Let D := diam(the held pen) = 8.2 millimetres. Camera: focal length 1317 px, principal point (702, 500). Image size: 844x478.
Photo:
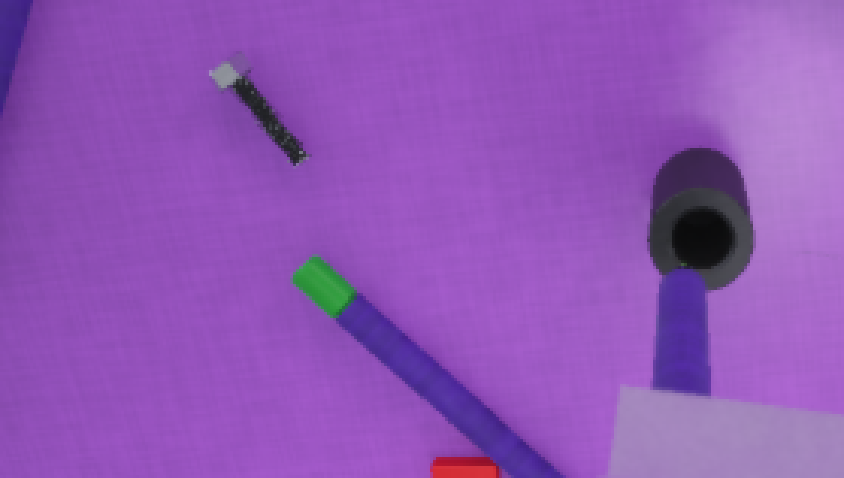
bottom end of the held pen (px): (683, 265)
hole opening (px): (701, 241)
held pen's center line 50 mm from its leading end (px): (682, 354)
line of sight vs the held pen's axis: 15 degrees
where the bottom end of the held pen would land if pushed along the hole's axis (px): (683, 257)
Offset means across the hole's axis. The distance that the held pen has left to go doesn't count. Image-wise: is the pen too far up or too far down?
Too far down
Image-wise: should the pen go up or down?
Up
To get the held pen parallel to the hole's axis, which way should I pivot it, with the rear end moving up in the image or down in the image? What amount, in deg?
0 degrees
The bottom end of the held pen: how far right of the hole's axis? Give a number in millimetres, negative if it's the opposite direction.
-3.4
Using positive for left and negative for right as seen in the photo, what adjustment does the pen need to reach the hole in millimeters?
-3.4 mm
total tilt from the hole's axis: 0 degrees
